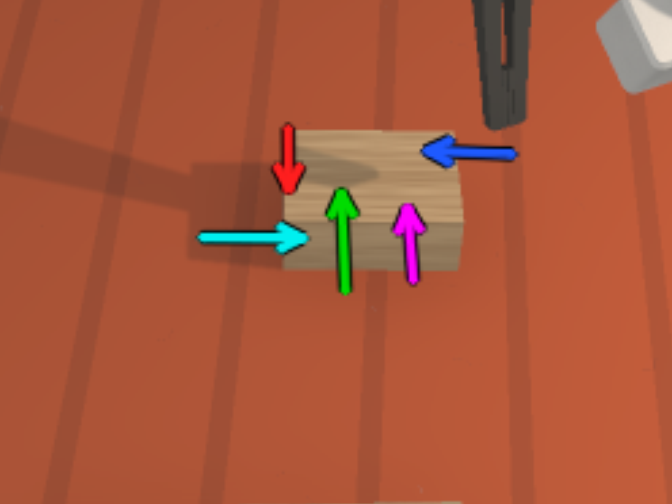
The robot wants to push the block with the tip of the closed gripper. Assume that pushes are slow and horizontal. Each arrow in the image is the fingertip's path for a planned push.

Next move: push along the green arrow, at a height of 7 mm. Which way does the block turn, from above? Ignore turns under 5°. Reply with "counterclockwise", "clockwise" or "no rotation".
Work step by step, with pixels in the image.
The push goes from (345, 289) to (341, 193).
In the image, it goes mostly up.
The center of mass is at (369, 199). Projected to the push's height, it's at (369, 211).
The push's line passes left of the center of mass.
Pushing up, left of the center of mass, turns it clockwise.
Answer: clockwise
